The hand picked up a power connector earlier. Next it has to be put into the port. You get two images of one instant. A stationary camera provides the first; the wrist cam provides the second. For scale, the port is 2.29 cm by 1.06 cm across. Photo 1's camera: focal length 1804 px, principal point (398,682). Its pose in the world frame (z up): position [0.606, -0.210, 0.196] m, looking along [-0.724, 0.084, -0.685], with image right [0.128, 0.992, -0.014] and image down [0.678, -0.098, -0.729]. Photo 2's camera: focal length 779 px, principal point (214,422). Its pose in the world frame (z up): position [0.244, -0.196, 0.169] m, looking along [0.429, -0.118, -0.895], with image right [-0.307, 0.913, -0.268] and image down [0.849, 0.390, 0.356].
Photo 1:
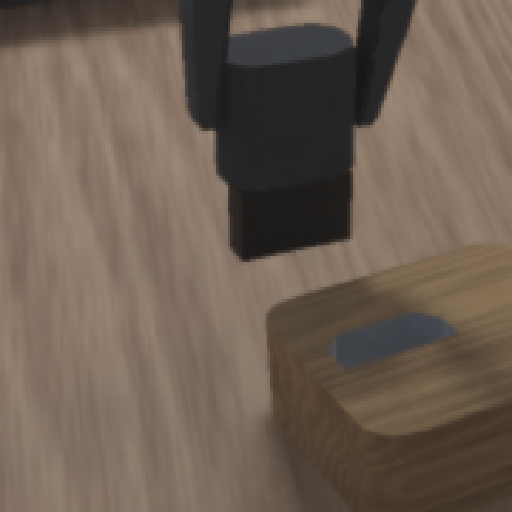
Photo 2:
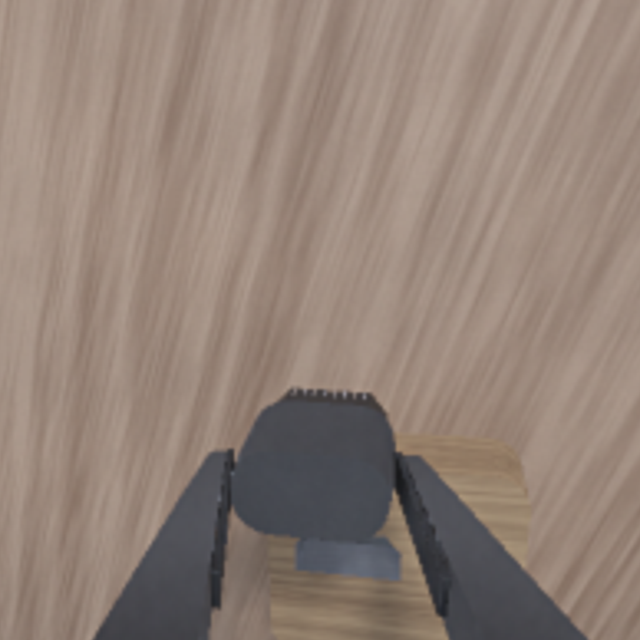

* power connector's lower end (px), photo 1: (286,239)
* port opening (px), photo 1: (389,337)
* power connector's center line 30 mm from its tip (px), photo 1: (284,85)
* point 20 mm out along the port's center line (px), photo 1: (387,236)
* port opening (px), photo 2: (347,554)
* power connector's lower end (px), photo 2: (329,413)
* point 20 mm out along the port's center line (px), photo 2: (335,606)
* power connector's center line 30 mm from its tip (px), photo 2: (313,477)
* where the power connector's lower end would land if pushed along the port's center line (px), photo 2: (331,406)
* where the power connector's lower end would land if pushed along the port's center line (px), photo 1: (287,258)
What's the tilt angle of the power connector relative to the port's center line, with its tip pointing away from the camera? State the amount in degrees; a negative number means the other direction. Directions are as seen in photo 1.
-1
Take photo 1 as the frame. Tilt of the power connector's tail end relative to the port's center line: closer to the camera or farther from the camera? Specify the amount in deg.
farther, 1°
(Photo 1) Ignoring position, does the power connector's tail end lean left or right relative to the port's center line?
right
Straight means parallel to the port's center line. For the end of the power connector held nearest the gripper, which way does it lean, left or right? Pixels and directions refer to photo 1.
right
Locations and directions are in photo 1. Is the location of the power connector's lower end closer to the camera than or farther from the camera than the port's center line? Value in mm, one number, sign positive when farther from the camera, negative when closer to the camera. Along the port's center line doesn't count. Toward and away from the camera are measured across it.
29
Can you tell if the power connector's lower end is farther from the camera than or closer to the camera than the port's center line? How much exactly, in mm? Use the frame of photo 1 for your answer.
farther, 29 mm
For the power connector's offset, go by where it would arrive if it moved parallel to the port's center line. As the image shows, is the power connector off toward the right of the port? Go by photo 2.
No
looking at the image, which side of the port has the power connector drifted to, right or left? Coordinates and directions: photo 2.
left
